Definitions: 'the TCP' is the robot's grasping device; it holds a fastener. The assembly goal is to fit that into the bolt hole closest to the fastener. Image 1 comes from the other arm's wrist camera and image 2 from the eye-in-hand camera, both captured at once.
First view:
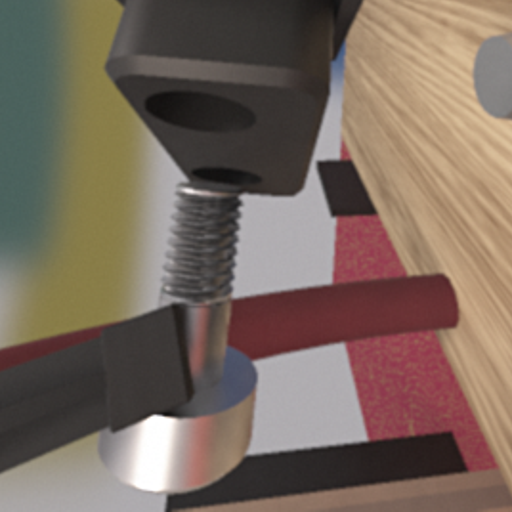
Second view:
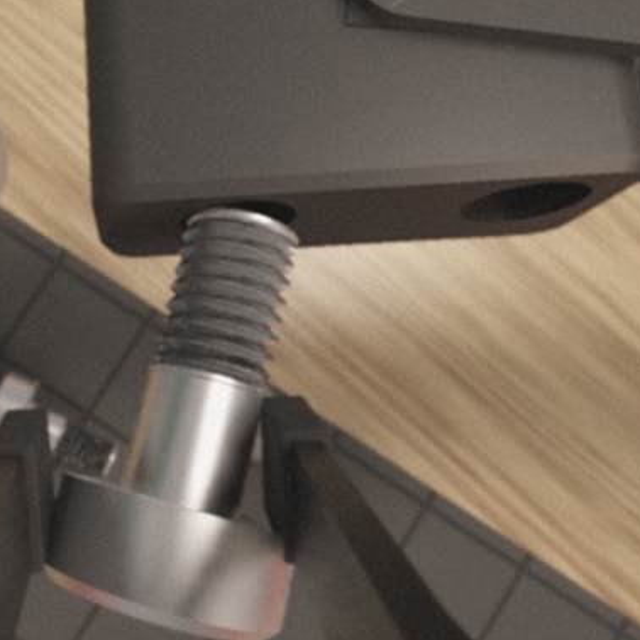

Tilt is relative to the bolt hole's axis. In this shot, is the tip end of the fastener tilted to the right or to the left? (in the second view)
It's tilted to the right.

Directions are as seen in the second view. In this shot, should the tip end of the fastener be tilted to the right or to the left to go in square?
It should be tilted to the left.

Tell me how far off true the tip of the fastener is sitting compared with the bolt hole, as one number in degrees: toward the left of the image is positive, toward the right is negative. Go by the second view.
-17°

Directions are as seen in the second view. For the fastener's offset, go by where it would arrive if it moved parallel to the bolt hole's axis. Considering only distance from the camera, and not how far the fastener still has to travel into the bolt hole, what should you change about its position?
Move it farther from the camera

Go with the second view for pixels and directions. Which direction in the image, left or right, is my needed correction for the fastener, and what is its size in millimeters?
Left, 0.8 mm
